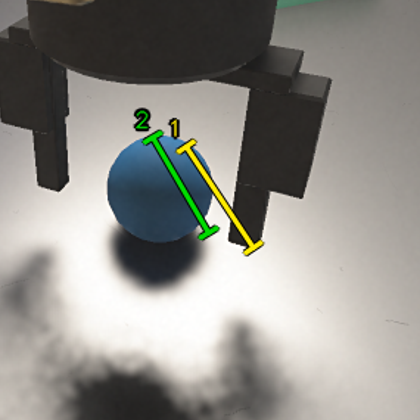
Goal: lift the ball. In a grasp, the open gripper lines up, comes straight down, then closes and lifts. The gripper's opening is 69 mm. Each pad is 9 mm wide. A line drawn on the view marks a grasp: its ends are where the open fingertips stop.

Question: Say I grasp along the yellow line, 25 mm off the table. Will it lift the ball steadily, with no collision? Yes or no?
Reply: No
